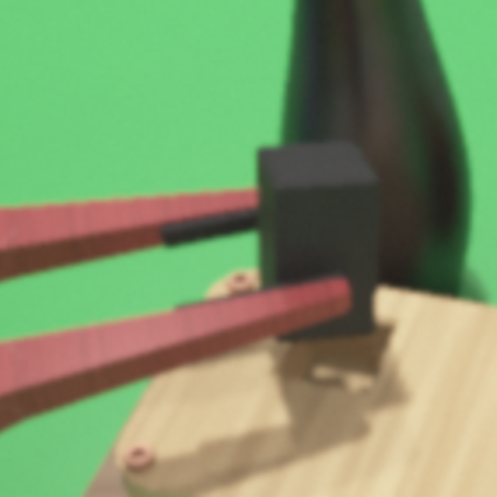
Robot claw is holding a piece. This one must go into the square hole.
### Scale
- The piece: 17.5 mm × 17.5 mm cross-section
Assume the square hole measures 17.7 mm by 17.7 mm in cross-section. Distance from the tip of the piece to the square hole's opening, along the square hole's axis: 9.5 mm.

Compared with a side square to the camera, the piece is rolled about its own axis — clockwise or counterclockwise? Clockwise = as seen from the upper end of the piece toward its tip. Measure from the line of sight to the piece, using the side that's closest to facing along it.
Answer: counterclockwise
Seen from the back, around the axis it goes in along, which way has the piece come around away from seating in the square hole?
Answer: Counterclockwise
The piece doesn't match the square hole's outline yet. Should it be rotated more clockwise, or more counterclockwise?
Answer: It should be rotated more clockwise.
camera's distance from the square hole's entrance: 25.2 cm
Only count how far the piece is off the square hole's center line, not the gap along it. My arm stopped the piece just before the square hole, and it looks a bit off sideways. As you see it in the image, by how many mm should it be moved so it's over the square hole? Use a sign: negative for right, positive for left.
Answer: -2.7 mm
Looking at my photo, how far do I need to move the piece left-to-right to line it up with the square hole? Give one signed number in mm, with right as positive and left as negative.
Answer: +2.7 mm
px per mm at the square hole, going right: 5.5
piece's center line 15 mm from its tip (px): (316, 241)
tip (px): (316, 318)
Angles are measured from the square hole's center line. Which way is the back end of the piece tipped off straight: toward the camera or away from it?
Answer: The back end is tipped away from the camera.
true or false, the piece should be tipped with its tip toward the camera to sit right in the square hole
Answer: false
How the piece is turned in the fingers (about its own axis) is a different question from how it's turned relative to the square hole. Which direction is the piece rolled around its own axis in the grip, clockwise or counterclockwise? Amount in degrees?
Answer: 0.6° counterclockwise
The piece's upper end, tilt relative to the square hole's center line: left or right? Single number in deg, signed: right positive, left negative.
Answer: 8.1
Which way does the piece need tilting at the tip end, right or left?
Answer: Right
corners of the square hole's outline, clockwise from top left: (307, 307), (396, 322), (366, 389), (273, 372)
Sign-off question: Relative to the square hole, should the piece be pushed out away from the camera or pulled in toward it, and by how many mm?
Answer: Out away from the camera, 1.8 mm
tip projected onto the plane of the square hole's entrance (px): (322, 356)
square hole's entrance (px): (335, 347)
